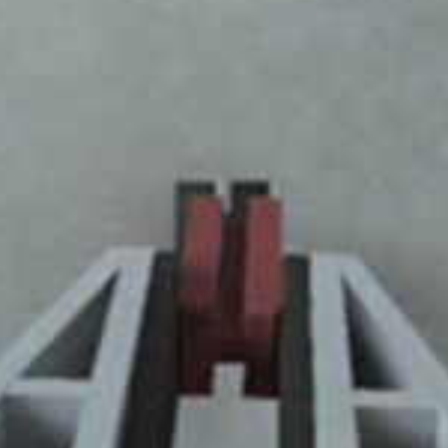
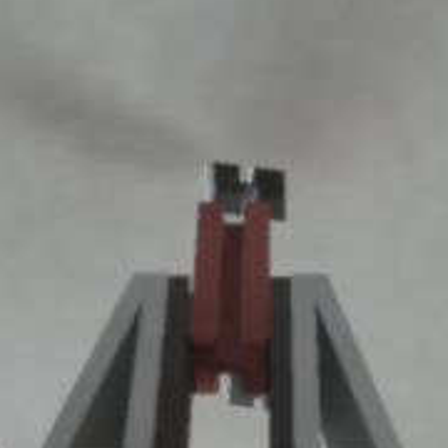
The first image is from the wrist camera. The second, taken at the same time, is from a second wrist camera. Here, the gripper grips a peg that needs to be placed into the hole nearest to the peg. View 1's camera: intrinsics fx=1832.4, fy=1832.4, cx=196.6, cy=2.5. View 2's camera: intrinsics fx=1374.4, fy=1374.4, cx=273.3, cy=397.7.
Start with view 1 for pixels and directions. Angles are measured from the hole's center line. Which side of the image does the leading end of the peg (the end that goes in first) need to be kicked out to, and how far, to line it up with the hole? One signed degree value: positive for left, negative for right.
10°
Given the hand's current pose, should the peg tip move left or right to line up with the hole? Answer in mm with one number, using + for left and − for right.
0.2
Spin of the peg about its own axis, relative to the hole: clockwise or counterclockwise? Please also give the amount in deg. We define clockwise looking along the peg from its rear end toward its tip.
0°
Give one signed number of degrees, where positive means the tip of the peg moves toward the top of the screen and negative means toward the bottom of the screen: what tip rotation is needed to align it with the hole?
-16
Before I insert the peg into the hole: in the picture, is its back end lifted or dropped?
Dropped
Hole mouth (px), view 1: (224, 231)
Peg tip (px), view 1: (236, 236)
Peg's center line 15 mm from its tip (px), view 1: (231, 301)
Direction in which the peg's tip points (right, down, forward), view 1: [0.05, -0.25, 0.97]
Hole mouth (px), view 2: (245, 192)
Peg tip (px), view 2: (234, 228)
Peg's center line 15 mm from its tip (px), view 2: (232, 307)
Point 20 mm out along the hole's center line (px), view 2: (213, 326)
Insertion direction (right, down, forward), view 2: [0.18, -0.85, 0.50]
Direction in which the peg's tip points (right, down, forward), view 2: [0.00, -0.68, 0.73]
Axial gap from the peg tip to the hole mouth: 5.7 mm
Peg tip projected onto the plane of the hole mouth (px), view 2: (243, 191)
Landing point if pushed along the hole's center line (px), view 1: (227, 231)
